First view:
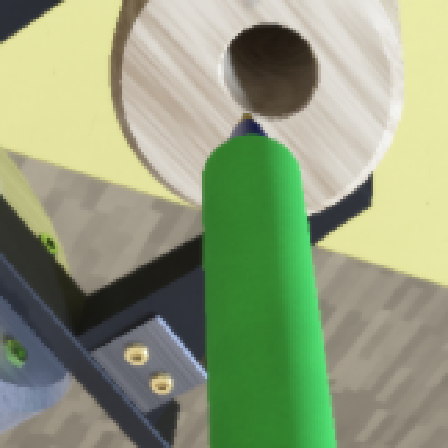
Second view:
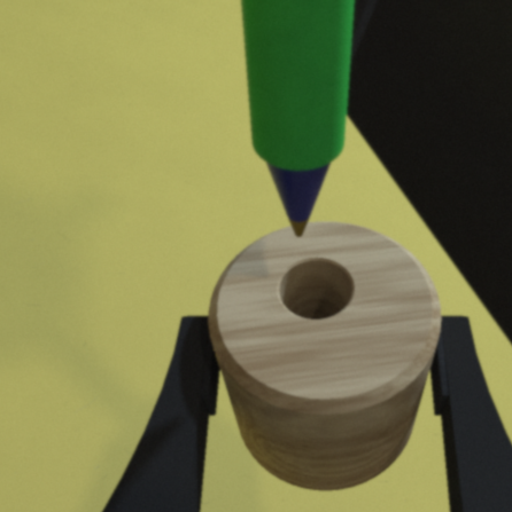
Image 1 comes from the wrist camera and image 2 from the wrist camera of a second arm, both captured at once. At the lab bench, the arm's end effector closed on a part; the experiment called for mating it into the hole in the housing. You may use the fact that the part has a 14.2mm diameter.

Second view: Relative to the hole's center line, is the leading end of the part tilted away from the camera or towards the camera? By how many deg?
3.8° towards
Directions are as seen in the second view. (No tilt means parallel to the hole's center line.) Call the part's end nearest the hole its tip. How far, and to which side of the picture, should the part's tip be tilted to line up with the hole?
2.3° to the right
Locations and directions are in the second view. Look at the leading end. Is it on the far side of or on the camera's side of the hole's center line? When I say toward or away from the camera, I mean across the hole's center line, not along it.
Camera's side
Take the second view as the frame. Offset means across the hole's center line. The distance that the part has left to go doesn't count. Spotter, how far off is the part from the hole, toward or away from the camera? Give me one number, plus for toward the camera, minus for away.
+1.5 mm
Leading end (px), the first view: (246, 117)
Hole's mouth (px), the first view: (269, 72)
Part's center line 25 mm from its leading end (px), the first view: (253, 199)
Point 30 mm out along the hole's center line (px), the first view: (262, 163)
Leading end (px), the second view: (298, 234)
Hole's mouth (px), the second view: (315, 287)
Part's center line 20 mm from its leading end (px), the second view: (298, 141)
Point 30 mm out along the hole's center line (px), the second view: (312, 180)
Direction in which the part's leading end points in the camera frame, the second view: [-0.03, 0.60, 0.80]
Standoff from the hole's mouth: 18.6 mm
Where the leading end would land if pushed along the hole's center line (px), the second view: (302, 294)
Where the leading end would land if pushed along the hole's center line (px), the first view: (251, 63)
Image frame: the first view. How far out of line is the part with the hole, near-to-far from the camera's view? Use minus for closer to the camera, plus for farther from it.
-1.1 mm
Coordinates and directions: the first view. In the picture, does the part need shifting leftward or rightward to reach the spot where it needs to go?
It needs shifting rightward.
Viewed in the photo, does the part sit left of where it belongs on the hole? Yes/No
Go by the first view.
Yes
